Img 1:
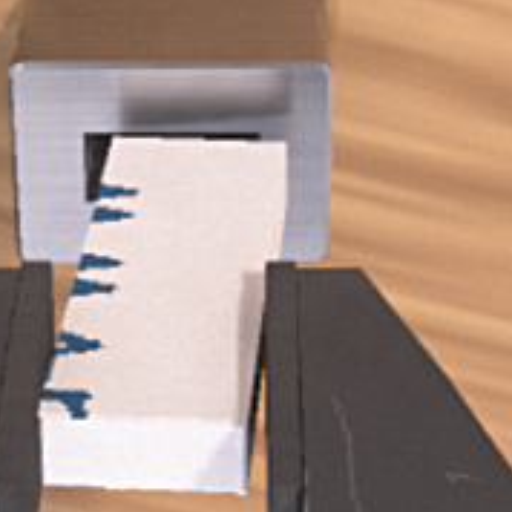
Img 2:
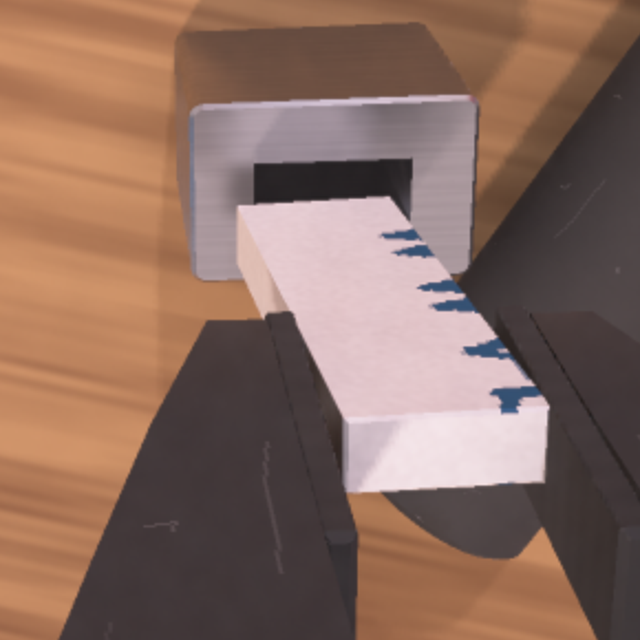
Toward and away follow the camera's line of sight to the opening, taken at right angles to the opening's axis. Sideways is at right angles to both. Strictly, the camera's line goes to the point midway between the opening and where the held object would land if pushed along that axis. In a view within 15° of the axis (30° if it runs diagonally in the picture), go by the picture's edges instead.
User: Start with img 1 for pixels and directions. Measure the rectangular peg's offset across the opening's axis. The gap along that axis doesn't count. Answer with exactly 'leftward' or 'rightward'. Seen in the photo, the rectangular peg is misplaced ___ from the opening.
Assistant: rightward
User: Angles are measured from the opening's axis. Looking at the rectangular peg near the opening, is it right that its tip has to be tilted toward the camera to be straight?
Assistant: No
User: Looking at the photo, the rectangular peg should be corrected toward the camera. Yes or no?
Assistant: No
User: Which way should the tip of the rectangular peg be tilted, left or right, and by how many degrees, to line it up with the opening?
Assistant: Left, 4 degrees
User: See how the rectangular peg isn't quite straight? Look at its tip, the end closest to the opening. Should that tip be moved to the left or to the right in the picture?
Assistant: Left
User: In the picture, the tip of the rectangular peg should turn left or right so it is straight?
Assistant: left
